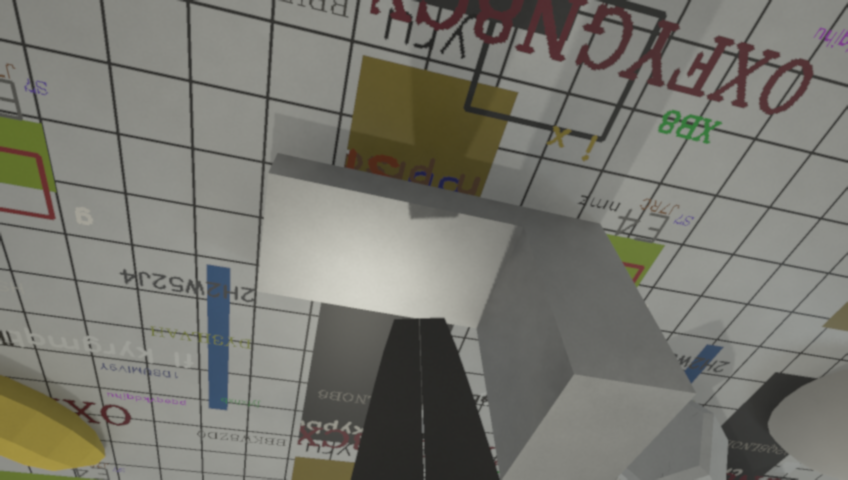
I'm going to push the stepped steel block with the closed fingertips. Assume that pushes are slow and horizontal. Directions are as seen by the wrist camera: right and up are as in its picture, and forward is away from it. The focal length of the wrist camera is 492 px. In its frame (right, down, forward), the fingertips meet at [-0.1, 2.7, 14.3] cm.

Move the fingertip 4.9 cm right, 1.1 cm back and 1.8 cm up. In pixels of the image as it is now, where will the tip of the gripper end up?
[602, 273]

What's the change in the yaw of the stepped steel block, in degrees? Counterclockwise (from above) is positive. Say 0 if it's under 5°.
-23
